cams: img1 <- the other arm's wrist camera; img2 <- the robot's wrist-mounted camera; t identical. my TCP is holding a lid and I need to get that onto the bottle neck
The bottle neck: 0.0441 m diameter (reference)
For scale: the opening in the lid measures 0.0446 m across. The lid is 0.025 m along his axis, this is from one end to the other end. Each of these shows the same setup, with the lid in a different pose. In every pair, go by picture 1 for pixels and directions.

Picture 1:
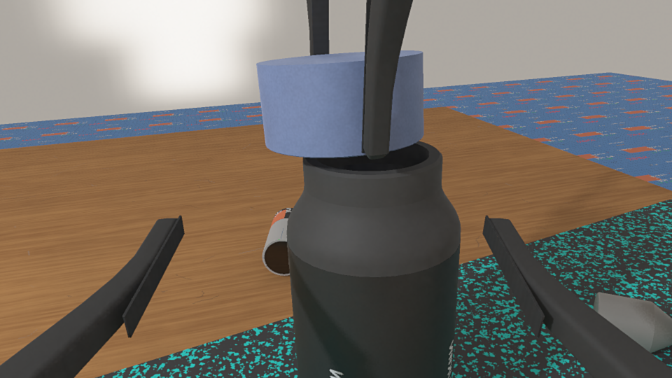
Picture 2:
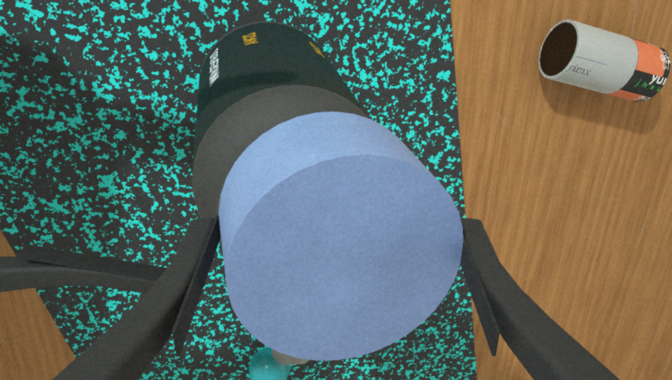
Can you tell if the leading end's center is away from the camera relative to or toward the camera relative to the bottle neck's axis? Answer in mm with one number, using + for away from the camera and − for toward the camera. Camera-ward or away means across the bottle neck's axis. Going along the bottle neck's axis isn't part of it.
1.1

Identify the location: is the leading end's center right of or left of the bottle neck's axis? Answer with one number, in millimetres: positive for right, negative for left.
-8.6

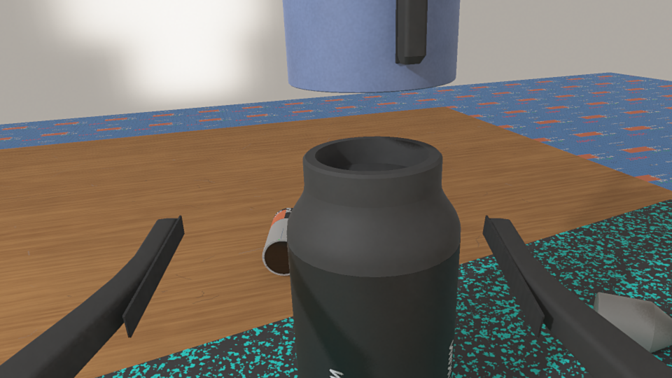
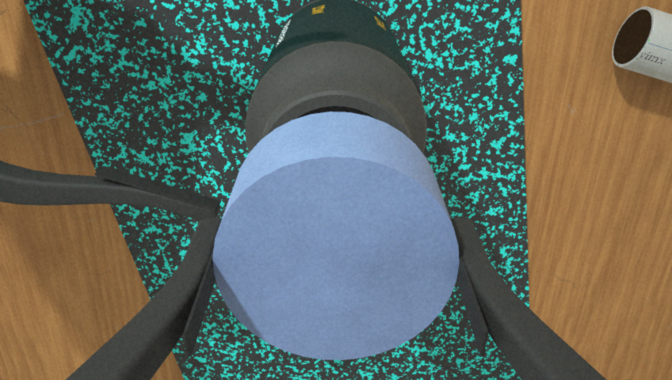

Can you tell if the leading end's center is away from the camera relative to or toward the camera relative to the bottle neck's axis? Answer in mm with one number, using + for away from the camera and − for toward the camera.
0.0

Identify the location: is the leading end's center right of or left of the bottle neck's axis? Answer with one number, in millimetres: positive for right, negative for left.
0.0

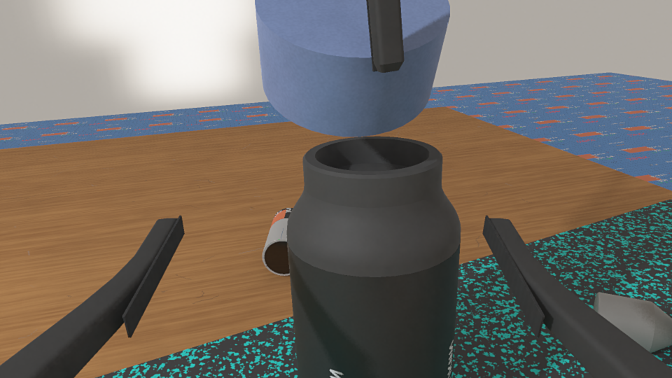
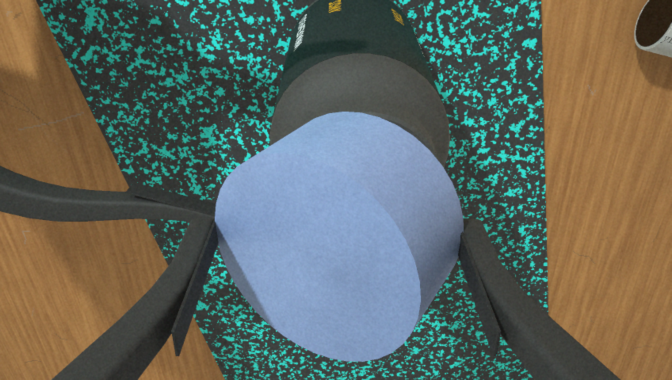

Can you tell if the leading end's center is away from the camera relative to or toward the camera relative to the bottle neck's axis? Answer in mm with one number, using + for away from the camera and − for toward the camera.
-3.0

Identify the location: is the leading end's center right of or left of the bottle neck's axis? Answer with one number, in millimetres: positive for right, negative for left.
-7.1

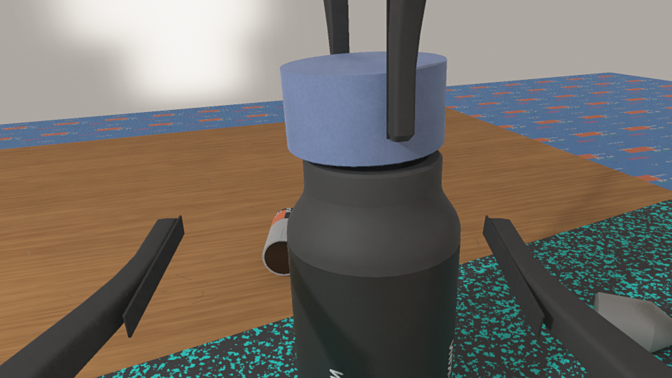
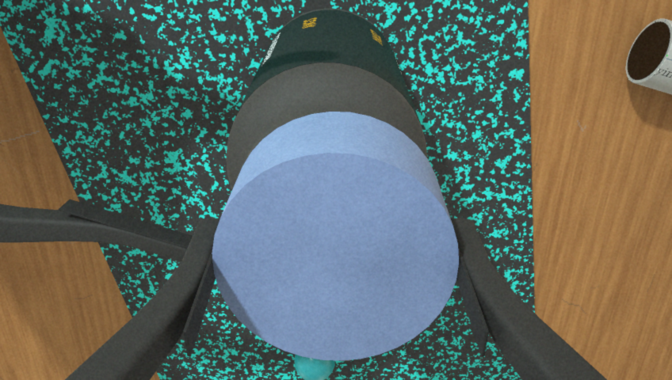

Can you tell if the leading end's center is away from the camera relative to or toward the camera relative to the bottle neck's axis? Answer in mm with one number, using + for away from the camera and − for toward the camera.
2.4

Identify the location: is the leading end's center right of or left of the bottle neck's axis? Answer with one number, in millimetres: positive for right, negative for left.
-2.1

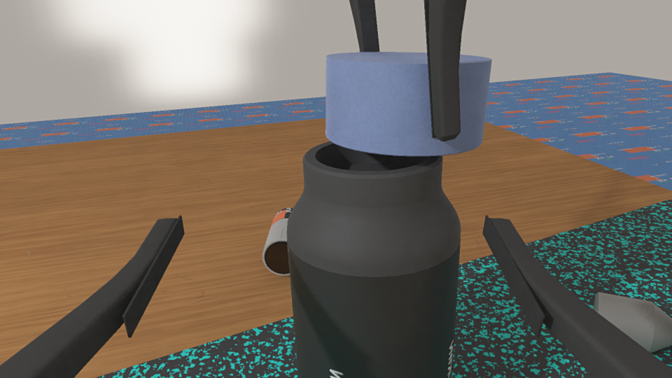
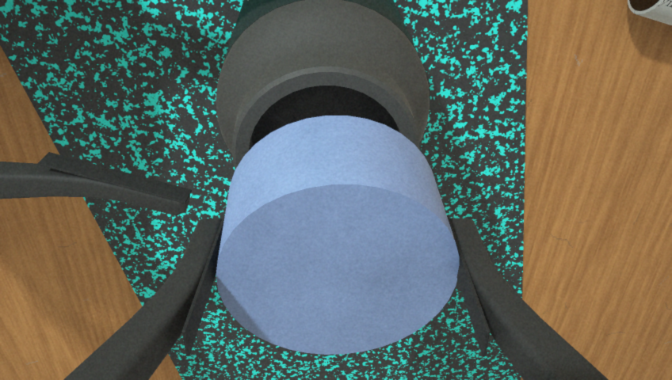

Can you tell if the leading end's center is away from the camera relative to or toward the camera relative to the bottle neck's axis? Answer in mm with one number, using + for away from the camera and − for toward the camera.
5.3

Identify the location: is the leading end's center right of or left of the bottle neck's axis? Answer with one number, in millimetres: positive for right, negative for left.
9.7

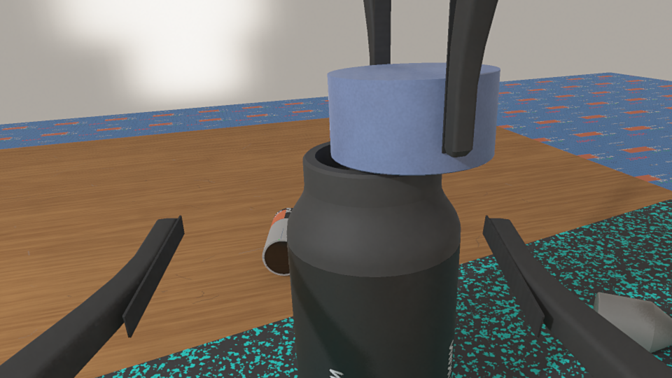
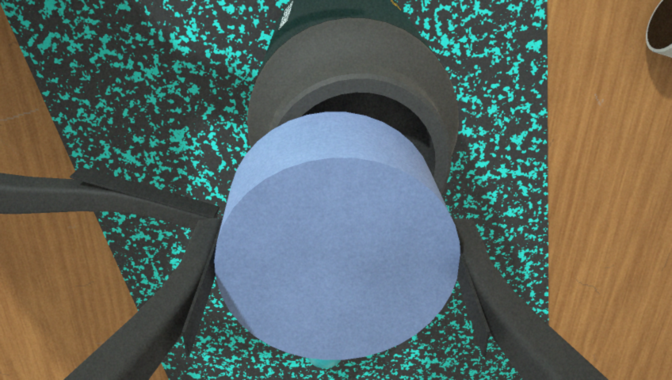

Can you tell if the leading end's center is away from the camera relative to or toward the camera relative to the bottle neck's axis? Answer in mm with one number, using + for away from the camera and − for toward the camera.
-1.5

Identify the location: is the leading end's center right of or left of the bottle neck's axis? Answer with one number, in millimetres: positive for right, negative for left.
12.1
